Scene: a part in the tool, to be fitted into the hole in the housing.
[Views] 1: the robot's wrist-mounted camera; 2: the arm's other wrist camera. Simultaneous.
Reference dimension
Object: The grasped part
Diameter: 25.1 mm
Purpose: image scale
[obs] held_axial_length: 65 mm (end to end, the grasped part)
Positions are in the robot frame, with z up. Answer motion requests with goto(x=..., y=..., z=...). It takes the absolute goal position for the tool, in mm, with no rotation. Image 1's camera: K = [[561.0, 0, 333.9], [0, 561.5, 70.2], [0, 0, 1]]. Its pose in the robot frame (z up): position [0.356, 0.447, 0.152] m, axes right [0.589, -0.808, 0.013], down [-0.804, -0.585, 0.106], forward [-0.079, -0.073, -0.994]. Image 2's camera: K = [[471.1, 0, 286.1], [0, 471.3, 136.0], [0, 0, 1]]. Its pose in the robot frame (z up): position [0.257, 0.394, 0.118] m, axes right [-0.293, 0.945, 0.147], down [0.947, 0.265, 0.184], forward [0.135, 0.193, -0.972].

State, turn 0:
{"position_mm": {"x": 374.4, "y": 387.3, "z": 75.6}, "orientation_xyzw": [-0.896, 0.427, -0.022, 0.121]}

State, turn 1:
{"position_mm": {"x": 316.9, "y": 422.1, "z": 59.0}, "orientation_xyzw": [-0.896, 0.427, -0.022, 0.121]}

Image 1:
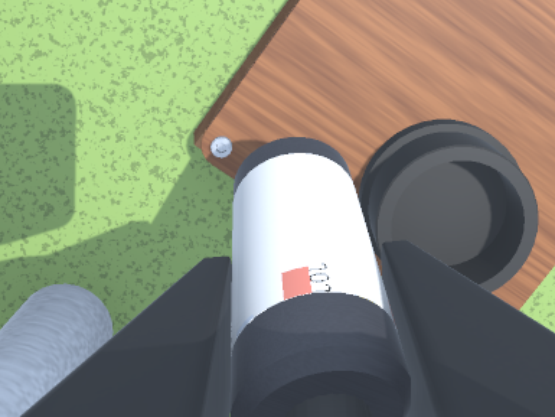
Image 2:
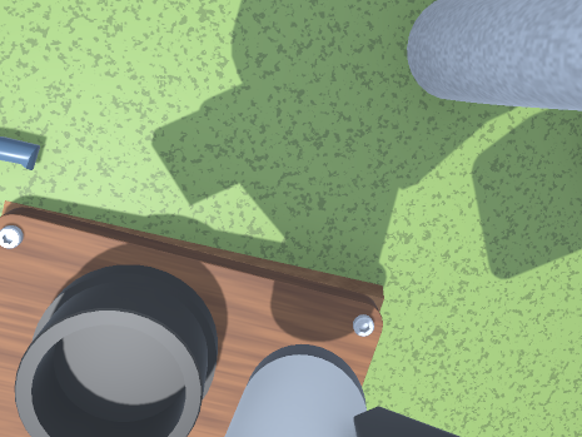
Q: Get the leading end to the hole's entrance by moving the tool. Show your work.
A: Now at {"x": 316.9, "y": 422.1, "z": 59.0}
Move by {"x": 11.7, "y": -38.9, "z": -8.1}
x: 316.9 + 11.7 = 328.6
y: 422.1 - 38.9 = 383.2
z: 59.0 - 8.1 = 50.9
So: goto(x=328.6, y=383.2, z=50.9)
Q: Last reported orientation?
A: [-0.896, 0.427, -0.022, 0.121]
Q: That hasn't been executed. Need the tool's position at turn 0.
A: {"x": 374.4, "y": 387.3, "z": 75.6}
